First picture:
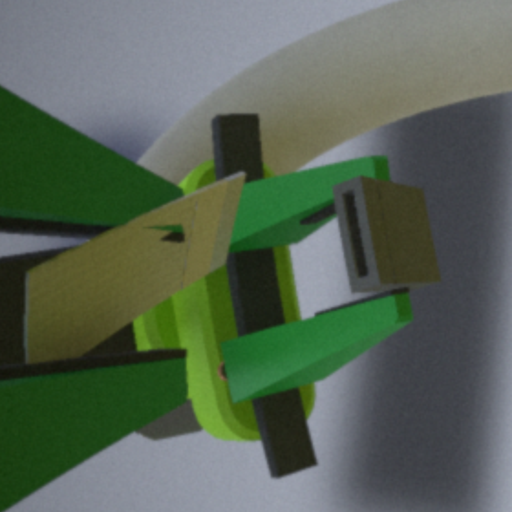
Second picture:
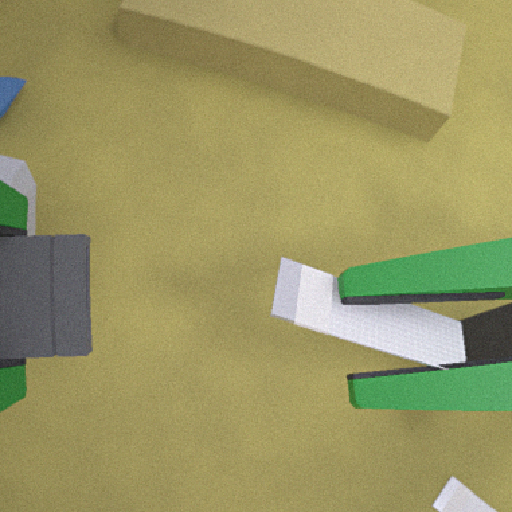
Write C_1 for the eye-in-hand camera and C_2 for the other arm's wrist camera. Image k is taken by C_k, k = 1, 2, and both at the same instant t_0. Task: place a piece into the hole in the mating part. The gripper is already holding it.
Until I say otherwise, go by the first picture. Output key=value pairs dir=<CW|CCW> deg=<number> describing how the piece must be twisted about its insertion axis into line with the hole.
dir=CCW deg=42

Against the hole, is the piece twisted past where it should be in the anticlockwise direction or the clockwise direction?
clockwise

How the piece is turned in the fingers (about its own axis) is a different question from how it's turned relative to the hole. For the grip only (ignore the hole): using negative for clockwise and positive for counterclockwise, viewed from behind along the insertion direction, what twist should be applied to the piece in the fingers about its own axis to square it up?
29°

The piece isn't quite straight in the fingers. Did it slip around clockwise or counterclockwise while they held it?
It slipped around clockwise, 29 degrees.

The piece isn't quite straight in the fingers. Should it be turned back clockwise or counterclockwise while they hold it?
It should be turned back counterclockwise, 29 degrees.

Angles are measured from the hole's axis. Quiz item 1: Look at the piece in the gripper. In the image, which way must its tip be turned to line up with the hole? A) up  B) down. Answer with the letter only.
B

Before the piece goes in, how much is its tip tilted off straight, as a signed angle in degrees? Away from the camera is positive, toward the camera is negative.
+7°

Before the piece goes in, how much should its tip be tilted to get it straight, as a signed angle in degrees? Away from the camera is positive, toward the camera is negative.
-7°

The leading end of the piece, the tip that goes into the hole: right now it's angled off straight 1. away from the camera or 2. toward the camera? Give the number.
1

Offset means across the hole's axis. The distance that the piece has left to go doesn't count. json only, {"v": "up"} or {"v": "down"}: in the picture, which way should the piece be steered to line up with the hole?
{"v": "down"}
